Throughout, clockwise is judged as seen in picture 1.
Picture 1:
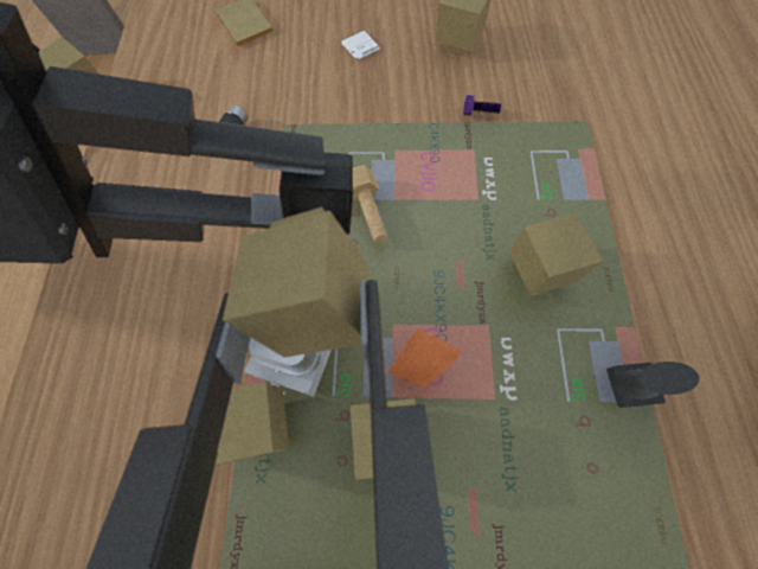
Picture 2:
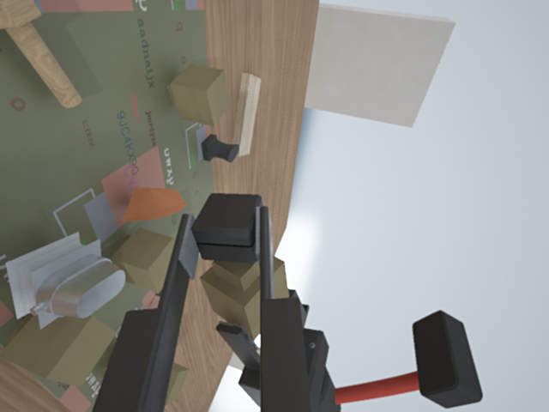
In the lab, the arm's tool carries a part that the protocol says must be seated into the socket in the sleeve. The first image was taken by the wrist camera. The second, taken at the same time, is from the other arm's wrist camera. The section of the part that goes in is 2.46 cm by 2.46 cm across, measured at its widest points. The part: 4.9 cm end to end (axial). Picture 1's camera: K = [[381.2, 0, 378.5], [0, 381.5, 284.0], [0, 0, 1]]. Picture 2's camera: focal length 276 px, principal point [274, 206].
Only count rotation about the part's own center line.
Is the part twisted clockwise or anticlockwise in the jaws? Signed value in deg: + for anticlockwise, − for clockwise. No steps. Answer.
17
